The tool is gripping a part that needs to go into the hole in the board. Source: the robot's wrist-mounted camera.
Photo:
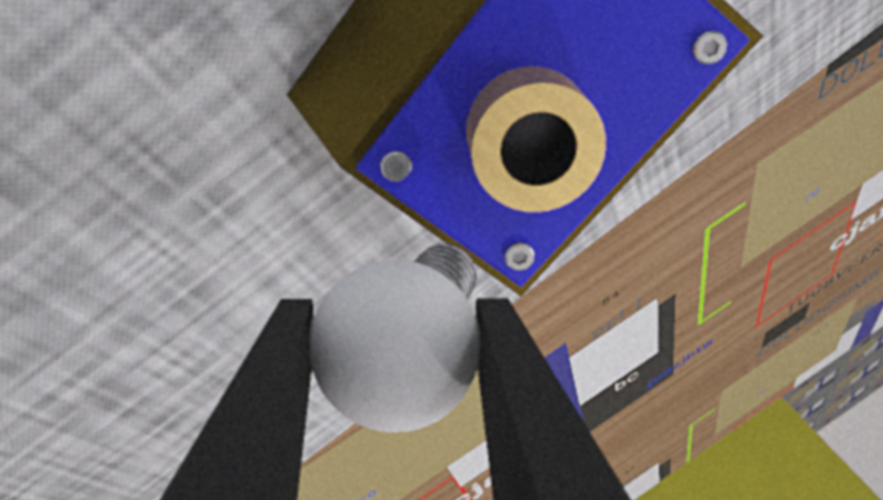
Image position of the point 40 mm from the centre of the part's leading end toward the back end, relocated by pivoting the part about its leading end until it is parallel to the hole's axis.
(462, 396)
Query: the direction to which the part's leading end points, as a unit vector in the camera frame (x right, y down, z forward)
[0.34, -0.41, 0.85]
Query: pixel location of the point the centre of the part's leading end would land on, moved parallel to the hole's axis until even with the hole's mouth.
(446, 267)
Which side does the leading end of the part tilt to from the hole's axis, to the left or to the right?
Right
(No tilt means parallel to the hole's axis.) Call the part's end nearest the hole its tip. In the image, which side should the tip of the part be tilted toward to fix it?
Left
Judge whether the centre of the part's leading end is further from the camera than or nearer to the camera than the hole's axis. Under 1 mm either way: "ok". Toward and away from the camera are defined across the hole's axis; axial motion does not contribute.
Further
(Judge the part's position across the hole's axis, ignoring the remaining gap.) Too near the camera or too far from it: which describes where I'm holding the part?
Too far from it.
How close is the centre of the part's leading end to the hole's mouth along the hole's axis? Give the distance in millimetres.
2.0 mm
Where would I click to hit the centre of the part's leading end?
(446, 272)
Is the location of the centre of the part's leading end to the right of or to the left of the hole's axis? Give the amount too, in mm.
Left, 21.5 mm
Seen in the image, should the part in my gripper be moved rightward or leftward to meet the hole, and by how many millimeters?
Rightward, 21.5 mm
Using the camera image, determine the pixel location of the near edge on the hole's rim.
(529, 113)
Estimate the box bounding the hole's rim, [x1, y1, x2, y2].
[500, 111, 577, 186]
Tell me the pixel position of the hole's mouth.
(538, 149)
